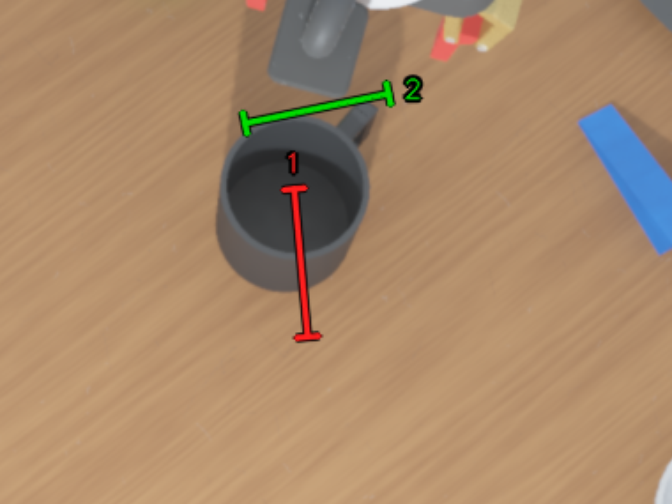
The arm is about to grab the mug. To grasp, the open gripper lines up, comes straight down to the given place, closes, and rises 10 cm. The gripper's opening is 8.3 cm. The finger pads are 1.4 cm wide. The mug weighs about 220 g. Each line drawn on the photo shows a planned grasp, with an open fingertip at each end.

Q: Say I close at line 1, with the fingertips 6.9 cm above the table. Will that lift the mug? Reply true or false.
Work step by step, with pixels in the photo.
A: Open fingertips: (294, 189) and (307, 336)
Way in: clear.
The fingers overlap it by 1.9 cm from their tips.
Width at the pads: 0.3 cm
Once gripped, the pads press on it head-on.
Weight: about 220 g
Center of mass: (295, 201), 4.3 cm horizontally from the middle of where it's gripped
The pads can hold that.
Answer: true
